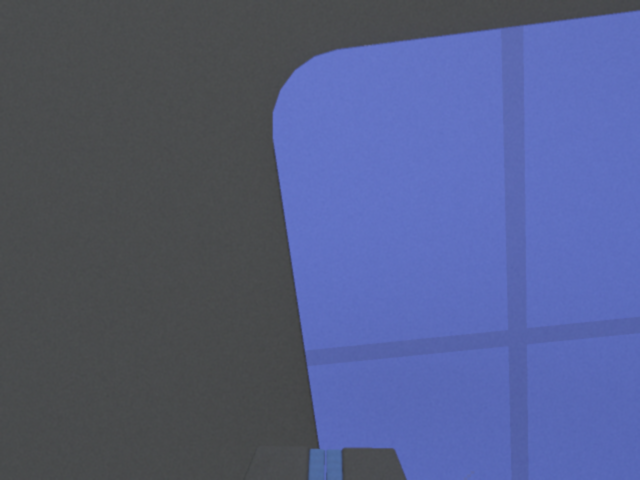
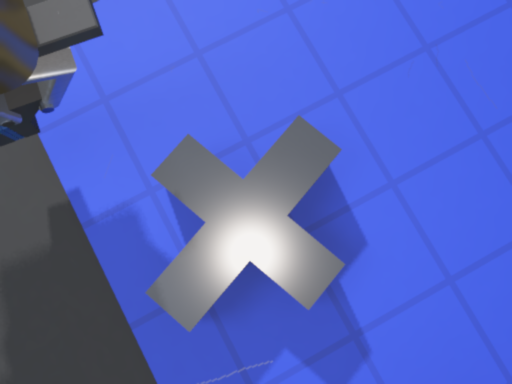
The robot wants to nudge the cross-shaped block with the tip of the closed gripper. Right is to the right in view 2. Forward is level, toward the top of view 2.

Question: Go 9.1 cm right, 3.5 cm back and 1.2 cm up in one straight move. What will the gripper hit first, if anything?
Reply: Nothing
